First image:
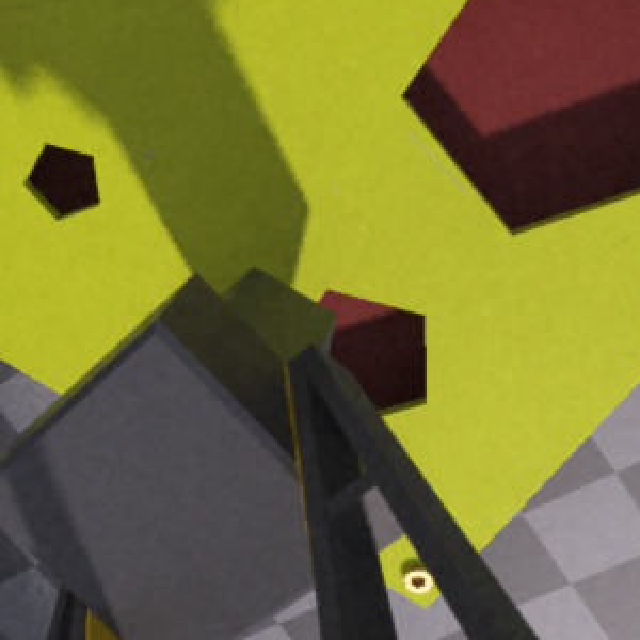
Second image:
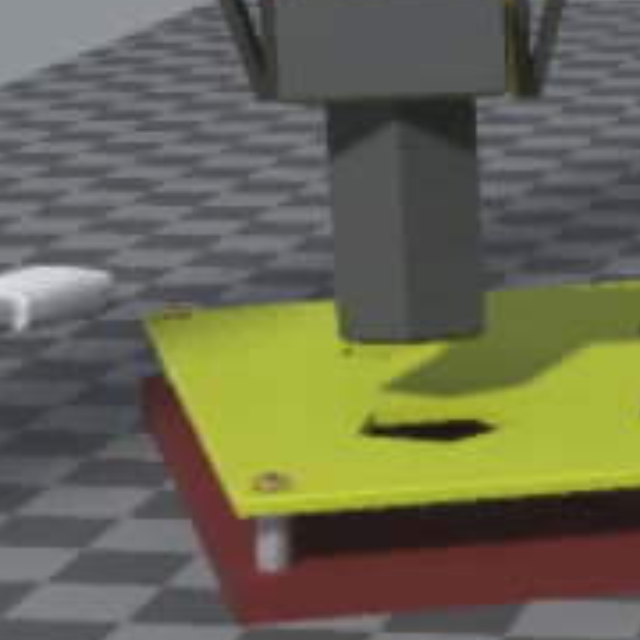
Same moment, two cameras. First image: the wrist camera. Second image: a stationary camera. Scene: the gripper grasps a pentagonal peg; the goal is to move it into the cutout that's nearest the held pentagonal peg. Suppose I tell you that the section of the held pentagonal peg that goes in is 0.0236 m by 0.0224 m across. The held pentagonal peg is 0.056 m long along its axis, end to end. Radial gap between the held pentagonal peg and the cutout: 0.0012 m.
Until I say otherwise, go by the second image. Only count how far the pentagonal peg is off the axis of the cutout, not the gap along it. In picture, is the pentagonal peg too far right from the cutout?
No

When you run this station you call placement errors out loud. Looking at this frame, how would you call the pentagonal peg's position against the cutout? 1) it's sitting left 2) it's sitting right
1

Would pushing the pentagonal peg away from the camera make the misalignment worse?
Yes

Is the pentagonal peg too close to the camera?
No.

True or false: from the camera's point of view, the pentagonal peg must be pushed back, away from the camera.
False

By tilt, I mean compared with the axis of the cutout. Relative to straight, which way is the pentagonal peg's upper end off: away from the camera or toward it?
Its upper end is off away from the camera.
